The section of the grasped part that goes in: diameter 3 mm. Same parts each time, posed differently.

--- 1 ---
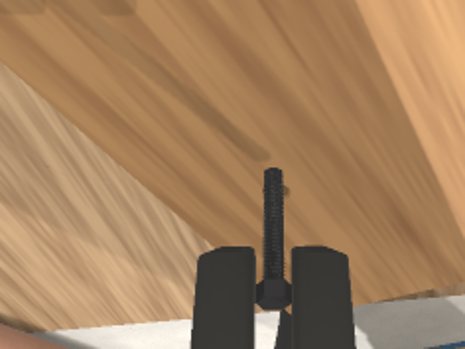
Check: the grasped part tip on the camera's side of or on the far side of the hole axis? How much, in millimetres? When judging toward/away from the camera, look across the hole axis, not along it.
Camera's side, 7 mm
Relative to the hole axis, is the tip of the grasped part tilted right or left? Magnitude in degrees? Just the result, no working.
0 deg
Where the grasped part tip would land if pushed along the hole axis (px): [273, 165]

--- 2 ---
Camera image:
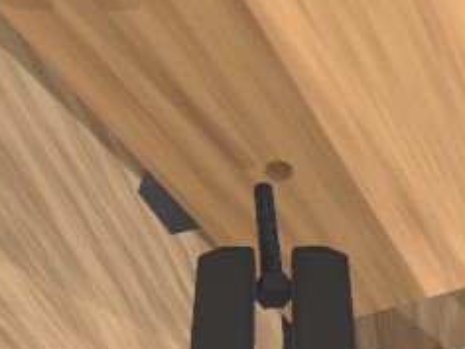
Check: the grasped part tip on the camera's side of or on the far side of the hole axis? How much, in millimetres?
Far side, 2 mm
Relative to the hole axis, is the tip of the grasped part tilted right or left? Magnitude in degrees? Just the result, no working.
Left, 4 deg
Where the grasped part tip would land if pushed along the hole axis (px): [263, 179]

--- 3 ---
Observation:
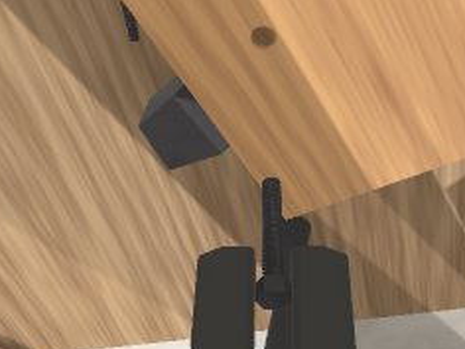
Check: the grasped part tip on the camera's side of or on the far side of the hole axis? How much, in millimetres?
Far side, 7 mm
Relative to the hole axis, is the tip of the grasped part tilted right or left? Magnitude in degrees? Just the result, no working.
Left, 1 deg
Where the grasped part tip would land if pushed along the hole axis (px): [271, 70]

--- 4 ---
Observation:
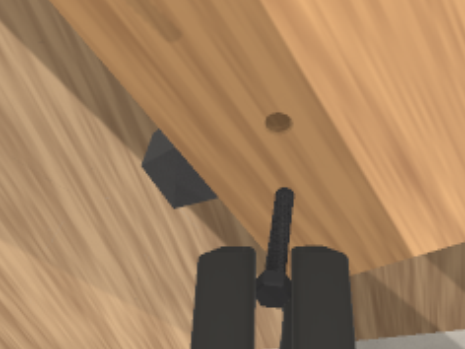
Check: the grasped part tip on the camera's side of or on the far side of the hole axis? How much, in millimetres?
Far side, 4 mm
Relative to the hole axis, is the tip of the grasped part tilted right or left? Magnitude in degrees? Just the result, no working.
Right, 5 deg
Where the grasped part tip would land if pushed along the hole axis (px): [284, 142]

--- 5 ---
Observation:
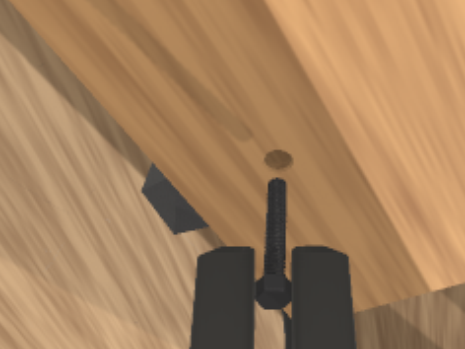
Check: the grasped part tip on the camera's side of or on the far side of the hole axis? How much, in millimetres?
Far side, 1 mm
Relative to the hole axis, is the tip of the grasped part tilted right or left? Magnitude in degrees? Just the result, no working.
Right, 1 deg
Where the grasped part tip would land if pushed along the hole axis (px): [277, 167]

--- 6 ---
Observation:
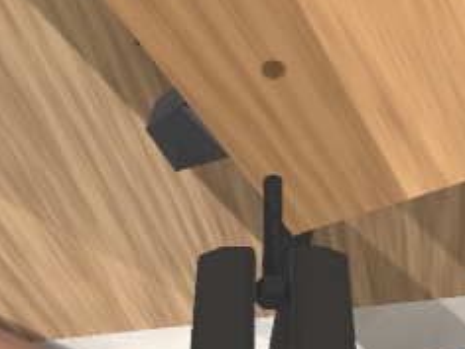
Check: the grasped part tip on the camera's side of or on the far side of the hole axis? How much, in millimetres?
0 mm
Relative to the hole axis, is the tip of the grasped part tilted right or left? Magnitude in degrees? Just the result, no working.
0 deg
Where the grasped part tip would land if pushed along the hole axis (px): [272, 70]
